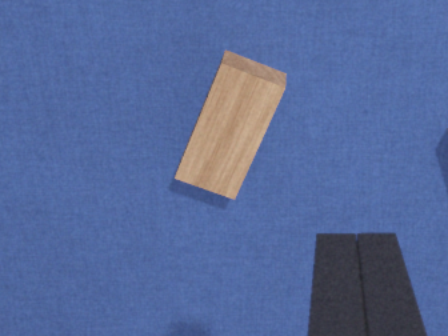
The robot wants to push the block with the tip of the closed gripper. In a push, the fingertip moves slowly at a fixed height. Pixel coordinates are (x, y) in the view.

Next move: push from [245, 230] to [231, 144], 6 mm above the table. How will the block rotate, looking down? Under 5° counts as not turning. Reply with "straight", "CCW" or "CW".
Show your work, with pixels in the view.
In the view, it goes mostly up.
The center of mass is at [230, 126].
The push's line passes through the center of mass.
Pushing up, through the center of mass, slides it with almost no turn.
Answer: straight
